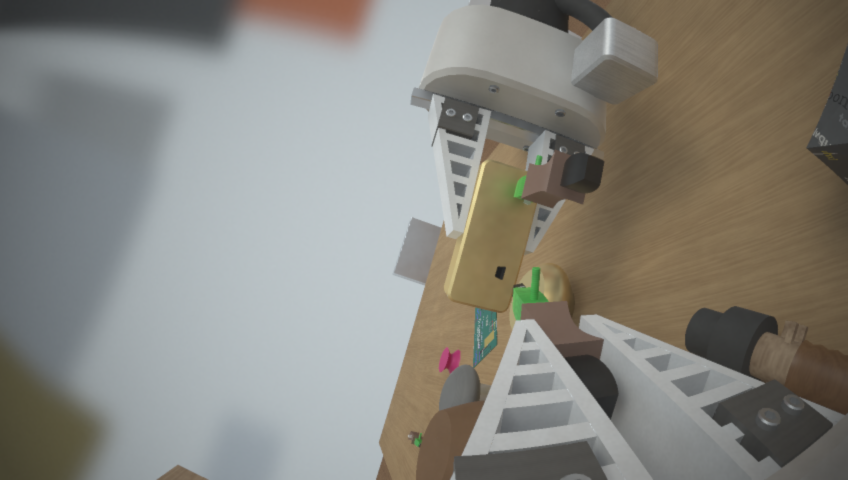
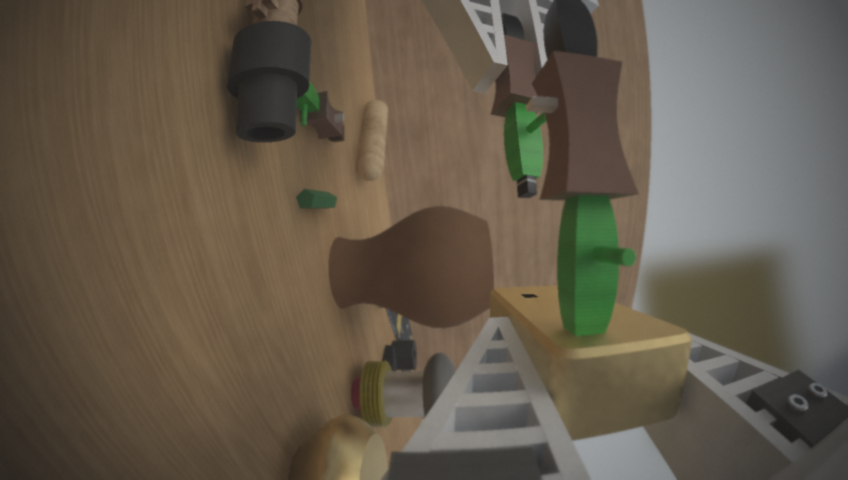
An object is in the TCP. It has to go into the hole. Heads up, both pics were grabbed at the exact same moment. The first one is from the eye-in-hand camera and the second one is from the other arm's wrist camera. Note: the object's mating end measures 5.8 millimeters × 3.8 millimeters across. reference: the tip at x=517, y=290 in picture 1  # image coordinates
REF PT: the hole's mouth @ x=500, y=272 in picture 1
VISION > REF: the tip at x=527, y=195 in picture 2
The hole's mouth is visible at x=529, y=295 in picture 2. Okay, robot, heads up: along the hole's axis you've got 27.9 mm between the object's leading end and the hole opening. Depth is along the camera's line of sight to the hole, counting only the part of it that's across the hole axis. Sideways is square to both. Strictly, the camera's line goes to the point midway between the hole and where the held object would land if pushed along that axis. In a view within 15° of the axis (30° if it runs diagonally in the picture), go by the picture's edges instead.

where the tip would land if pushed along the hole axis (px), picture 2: x=527, y=293
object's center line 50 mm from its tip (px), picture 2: x=511, y=55
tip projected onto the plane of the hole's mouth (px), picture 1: x=497, y=279
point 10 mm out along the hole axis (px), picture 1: x=506, y=275

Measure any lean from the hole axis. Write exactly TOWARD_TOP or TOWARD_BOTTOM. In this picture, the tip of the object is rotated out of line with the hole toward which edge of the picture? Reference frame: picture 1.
TOWARD_TOP
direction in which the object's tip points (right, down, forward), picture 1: [0.00, -0.20, 0.98]
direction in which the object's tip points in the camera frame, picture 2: [0.00, 0.99, -0.16]

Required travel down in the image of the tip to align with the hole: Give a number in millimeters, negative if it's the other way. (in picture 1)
-3.2

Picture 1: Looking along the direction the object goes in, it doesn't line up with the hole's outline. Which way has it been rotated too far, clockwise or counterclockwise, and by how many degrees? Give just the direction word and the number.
counterclockwise 16
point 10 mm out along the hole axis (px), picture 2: x=530, y=259
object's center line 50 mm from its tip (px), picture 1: x=570, y=364

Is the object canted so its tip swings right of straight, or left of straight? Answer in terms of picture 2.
Right

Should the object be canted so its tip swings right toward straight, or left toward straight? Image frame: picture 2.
Left
